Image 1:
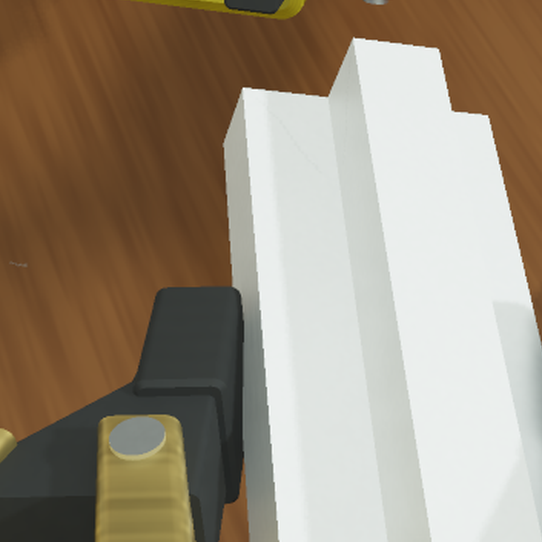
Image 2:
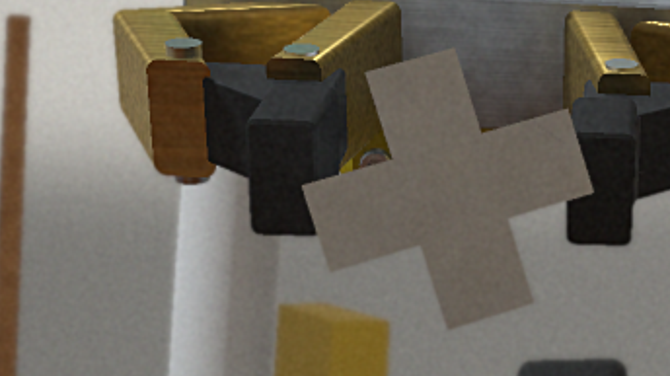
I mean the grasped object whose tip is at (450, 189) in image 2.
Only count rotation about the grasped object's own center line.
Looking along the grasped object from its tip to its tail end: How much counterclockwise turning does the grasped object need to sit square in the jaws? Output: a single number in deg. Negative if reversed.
-19
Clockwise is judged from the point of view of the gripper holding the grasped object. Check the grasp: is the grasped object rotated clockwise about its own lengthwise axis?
Yes
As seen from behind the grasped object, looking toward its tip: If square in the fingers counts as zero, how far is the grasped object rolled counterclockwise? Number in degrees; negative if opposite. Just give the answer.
-19
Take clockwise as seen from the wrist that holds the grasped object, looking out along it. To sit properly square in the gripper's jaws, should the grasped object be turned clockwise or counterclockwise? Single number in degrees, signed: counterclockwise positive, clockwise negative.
19
